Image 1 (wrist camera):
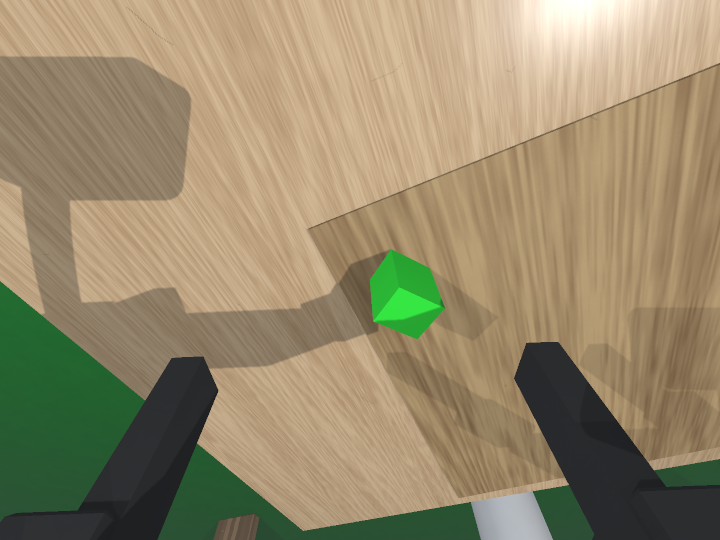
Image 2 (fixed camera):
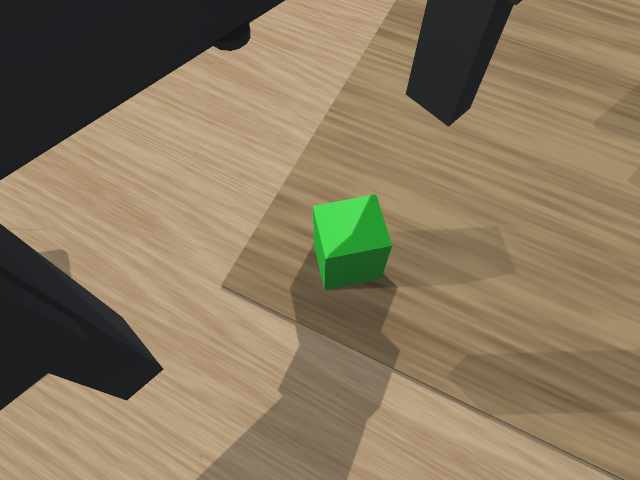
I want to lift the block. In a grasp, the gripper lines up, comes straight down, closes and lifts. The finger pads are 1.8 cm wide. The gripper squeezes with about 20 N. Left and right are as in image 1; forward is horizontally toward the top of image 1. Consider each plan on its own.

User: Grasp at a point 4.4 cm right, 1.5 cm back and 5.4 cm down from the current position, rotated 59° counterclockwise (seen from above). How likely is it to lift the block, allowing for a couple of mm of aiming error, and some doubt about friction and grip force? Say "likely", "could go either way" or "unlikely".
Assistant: unlikely

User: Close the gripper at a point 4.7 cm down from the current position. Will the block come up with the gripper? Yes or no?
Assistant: Yes

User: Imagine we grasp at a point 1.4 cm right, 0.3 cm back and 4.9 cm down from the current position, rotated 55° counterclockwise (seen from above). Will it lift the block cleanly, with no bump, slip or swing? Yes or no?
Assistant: Yes

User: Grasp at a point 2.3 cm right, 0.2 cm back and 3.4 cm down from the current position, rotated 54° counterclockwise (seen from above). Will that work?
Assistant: Yes.

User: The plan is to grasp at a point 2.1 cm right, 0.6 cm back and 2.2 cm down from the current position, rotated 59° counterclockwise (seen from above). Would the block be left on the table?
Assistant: Yes.

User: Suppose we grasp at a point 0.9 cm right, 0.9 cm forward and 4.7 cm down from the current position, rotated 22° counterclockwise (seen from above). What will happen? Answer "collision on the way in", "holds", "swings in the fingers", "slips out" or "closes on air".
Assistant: slips out

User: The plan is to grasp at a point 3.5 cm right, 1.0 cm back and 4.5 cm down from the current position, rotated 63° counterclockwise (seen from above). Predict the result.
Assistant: It's held firmly, and lifts cleanly.

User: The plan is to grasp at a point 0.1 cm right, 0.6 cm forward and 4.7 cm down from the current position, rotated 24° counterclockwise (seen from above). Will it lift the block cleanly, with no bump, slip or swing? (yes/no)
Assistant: no

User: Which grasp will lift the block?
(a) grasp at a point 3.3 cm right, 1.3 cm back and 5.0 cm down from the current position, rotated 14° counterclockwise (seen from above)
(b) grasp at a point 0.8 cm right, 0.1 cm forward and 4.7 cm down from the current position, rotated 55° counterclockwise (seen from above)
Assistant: (b)
